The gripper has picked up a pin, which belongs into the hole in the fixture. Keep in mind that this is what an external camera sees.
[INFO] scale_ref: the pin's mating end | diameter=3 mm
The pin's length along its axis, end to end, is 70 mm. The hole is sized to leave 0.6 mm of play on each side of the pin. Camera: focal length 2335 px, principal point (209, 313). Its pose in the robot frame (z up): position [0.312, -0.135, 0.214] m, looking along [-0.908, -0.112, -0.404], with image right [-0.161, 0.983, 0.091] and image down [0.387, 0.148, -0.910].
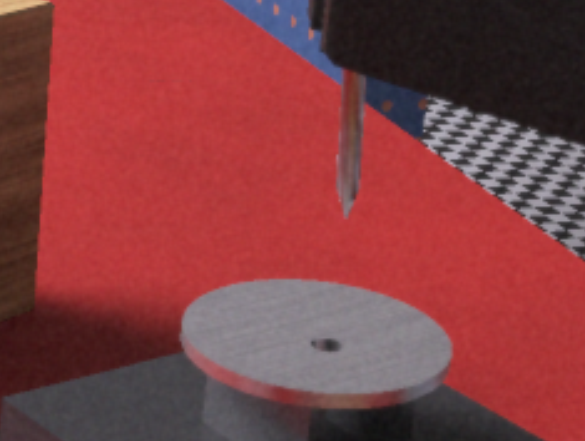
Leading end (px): (346, 216)
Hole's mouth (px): (327, 345)
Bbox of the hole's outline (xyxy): [311, 338, 342, 351]
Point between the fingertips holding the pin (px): (318, 5)
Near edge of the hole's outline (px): (326, 351)
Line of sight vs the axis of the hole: 65.7°
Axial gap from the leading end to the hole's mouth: 18.6 mm
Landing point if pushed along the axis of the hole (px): (330, 346)
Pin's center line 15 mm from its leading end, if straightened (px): (359, 107)
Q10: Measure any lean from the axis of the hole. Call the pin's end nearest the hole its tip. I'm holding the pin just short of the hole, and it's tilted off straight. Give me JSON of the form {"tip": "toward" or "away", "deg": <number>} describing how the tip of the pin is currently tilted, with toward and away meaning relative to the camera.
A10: {"tip": "away", "deg": 10.5}
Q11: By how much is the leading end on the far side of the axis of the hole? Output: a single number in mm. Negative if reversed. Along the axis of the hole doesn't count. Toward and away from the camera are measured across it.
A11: -0.3
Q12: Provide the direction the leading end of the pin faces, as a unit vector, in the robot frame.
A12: [-0.18, 0.05, -0.98]
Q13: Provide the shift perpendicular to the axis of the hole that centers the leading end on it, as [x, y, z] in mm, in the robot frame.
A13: [-0.3, -0.5, 0.0]
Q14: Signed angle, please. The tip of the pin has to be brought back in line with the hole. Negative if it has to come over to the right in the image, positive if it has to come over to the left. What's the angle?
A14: 3.3°
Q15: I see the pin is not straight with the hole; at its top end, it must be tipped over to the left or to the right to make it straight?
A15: It must be tipped to the right.
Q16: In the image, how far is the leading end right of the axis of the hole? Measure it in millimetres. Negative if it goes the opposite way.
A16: 0.5
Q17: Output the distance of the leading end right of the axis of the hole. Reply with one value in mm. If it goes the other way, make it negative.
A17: 0.5
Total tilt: 11.0°
